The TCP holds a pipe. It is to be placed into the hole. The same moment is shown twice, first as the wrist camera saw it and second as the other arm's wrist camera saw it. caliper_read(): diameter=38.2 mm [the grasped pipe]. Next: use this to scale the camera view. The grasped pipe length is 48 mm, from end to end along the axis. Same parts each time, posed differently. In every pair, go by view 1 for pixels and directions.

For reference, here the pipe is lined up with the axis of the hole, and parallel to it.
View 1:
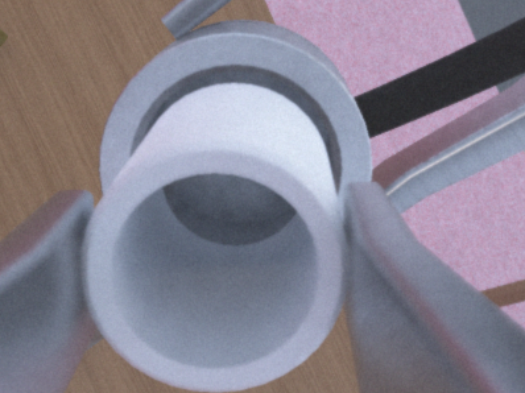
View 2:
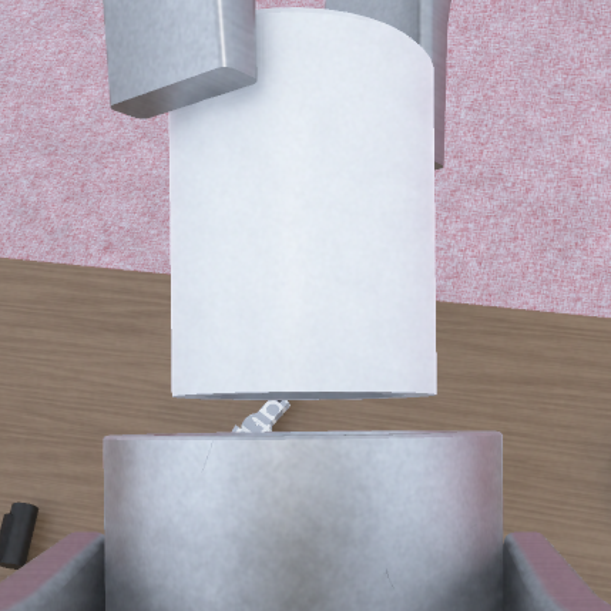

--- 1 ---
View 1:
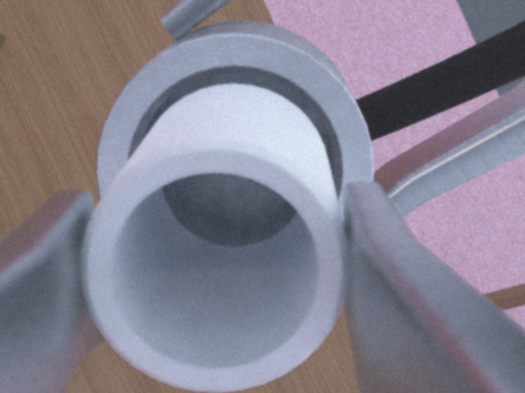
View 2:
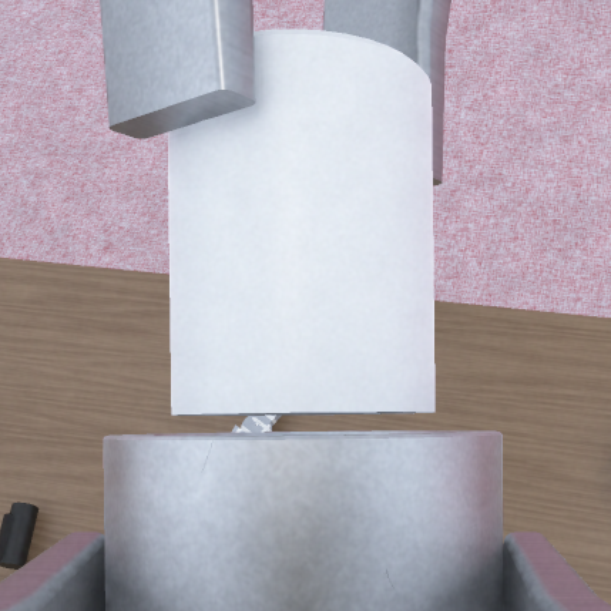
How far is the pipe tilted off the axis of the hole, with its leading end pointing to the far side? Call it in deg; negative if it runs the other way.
0.0
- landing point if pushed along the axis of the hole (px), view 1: (235, 173)
